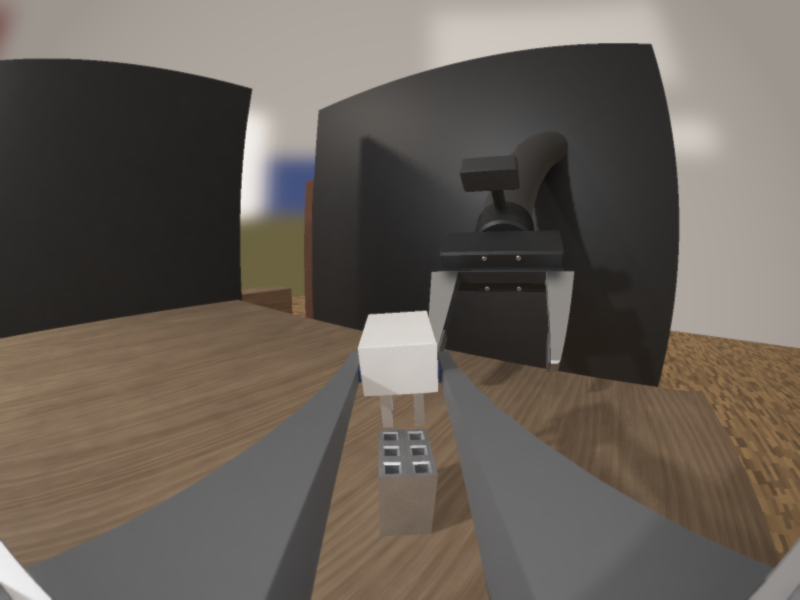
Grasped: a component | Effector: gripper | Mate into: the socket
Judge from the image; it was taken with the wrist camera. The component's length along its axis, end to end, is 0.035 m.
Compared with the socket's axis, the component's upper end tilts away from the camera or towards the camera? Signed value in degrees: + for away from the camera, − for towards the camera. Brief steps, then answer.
Lower end at [403, 406]
30 mm back along its center line: [398, 339]
If it were straight, that would be at [405, 337]
The difference has a component of 1.8 px towards the camera
At about 0.75 px/mm, that's 1.8 / 0.75 = 2.4 mm
Its upper end leans asin(2.4 / 30) = 5° that way, so its lower end points away from the camera
=> -5
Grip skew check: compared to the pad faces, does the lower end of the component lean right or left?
right
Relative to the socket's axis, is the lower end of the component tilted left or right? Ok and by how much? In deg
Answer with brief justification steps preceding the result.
Lower end at [403, 406]
30 mm back along its center line: [398, 339]
If it were straight, that would be at [405, 337]
The difference has a component of 6.7 px left
At about 2.64 px/mm, that's 6.7 / 2.64 = 2.5 mm
Its upper end leans asin(2.5 / 30) = 5° that way, so its lower end points right
=> right, 5°
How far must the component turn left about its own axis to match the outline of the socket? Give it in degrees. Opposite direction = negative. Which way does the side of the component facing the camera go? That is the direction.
-3
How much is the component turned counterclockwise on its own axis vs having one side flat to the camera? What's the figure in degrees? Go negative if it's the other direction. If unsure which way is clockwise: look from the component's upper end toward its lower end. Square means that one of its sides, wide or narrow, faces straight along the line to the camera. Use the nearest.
-2
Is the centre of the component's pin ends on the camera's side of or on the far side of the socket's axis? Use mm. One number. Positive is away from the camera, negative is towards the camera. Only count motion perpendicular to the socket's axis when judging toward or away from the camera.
+1.9
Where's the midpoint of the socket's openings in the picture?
[405, 450]
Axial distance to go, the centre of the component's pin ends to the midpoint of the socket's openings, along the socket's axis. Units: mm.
21.4 mm
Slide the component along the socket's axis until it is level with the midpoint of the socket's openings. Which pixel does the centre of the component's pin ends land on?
[402, 448]
